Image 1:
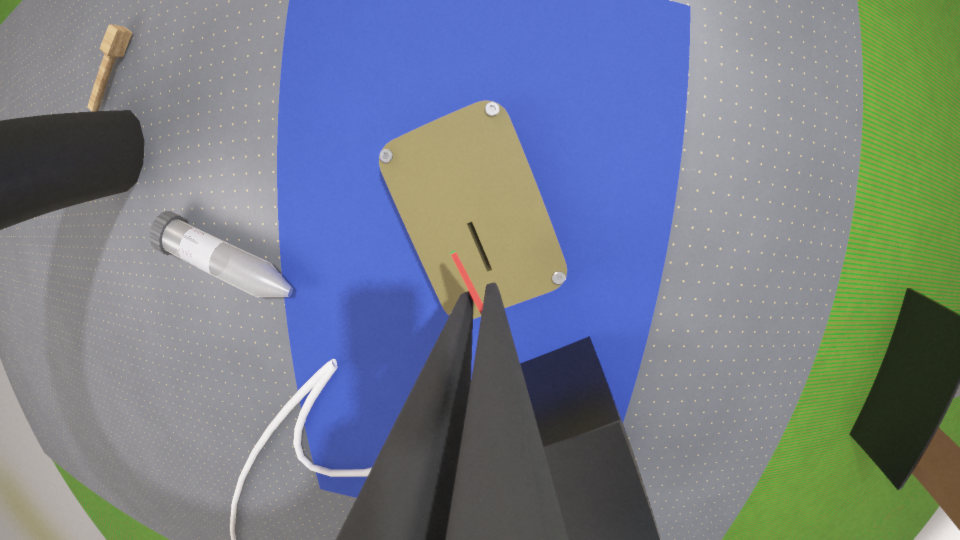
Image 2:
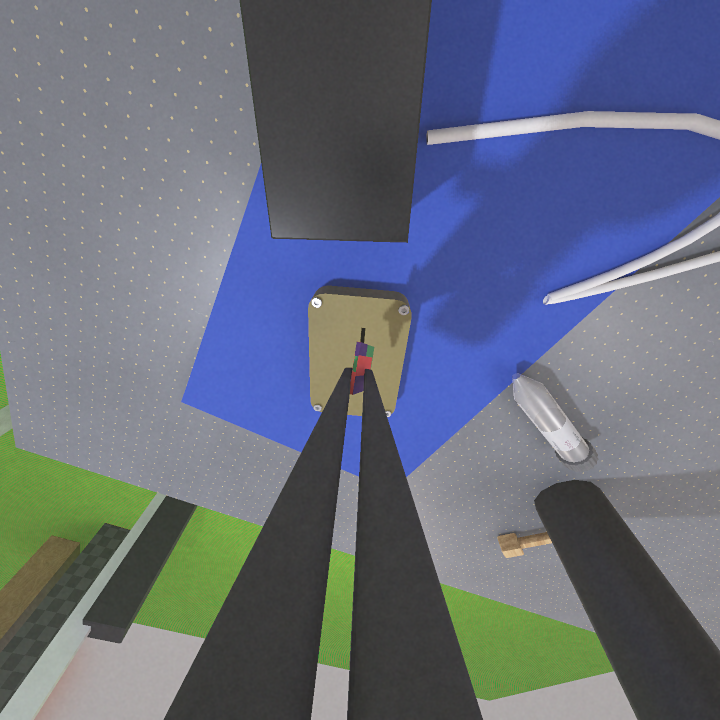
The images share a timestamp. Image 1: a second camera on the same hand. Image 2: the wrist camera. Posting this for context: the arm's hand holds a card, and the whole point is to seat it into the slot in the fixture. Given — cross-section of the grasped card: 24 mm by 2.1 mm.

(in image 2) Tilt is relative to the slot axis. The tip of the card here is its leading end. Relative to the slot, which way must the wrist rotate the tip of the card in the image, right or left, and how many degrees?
Left, 13 degrees
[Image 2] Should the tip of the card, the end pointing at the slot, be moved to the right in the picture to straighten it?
No
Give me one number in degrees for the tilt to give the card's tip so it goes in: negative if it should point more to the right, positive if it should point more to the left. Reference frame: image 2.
+13°
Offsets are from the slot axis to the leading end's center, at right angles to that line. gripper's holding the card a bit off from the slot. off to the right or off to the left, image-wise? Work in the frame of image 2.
to the right
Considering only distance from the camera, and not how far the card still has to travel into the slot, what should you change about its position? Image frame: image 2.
Move it farther from the camera
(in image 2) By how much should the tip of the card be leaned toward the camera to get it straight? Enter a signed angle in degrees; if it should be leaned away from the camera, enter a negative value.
32°
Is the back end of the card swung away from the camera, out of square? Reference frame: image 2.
No
